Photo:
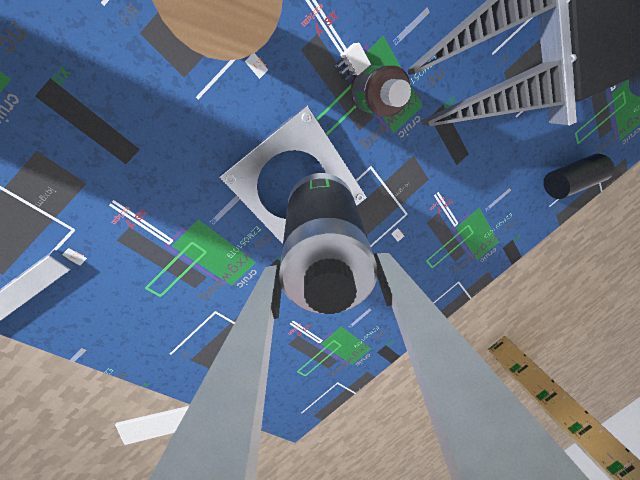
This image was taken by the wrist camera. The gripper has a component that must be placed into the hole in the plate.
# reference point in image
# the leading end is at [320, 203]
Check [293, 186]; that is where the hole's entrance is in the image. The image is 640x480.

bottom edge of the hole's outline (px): [294, 219]
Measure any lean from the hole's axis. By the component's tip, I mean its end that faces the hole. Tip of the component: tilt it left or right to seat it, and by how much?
Left by 14°
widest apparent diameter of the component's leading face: 60 px
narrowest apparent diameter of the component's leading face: 55 px
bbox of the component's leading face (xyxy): [290, 174, 350, 230]
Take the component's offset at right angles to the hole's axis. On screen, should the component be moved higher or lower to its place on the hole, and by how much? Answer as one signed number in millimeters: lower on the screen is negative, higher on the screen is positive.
+10.4 mm
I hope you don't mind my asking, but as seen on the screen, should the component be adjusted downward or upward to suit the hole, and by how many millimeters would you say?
Upward, 10.4 mm
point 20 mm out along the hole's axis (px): [299, 195]
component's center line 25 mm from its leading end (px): [322, 218]
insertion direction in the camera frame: [-0.28, -0.46, 0.84]
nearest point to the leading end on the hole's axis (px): [297, 193]
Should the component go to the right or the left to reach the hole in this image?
The left
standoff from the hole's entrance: 15.9 mm
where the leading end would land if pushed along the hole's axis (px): [315, 196]
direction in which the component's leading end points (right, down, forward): [-0.04, -0.50, 0.87]
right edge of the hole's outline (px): [327, 183]
